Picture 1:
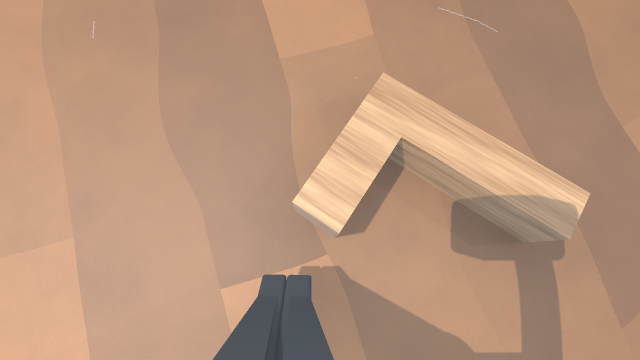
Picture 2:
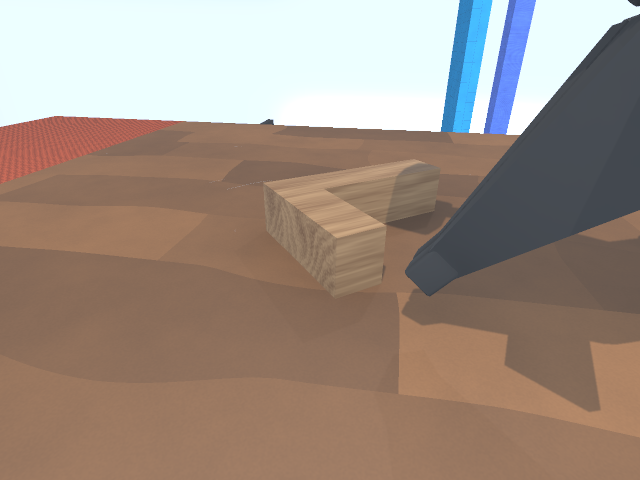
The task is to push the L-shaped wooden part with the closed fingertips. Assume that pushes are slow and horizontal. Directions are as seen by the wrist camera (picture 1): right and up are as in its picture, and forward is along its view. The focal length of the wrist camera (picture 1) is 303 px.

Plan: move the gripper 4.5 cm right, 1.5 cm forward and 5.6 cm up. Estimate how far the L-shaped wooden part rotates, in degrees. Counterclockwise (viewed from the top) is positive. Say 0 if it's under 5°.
-23

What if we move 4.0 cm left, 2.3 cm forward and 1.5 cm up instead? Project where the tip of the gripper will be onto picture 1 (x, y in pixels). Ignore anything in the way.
(205, 234)

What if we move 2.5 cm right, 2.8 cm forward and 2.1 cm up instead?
(346, 220)
